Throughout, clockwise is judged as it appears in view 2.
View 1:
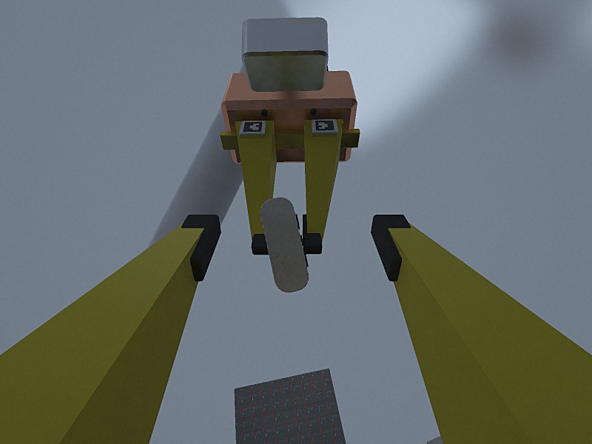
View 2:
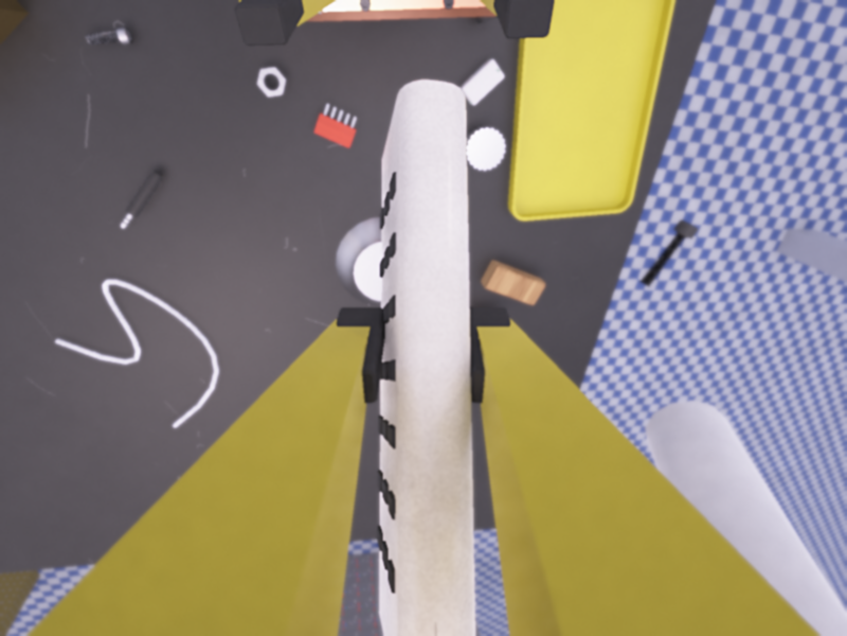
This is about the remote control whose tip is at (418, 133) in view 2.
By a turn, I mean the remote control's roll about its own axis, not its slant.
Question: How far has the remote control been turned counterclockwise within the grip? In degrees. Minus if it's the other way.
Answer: -12
